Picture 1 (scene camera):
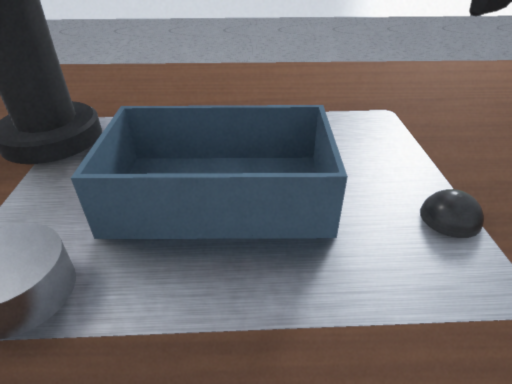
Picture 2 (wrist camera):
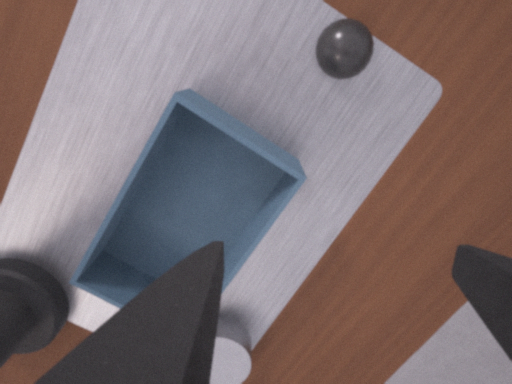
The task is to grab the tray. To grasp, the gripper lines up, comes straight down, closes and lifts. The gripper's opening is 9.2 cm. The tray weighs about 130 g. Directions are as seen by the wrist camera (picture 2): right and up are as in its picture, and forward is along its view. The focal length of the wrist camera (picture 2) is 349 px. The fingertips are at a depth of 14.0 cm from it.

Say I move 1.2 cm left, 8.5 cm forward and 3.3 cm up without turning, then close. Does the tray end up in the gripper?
No

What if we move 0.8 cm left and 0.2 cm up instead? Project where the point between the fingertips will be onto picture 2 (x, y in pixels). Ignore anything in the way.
[320, 252]

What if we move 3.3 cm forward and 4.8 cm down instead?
[323, 341]
